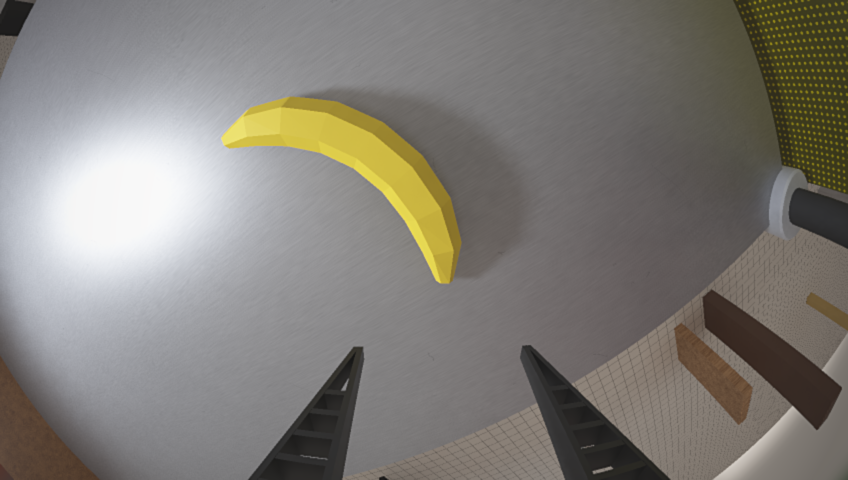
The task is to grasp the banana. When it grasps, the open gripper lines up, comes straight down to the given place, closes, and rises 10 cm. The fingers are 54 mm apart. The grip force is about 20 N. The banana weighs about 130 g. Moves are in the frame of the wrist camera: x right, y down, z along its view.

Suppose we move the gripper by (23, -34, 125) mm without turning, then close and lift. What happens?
A finger hits the banana on the way in.
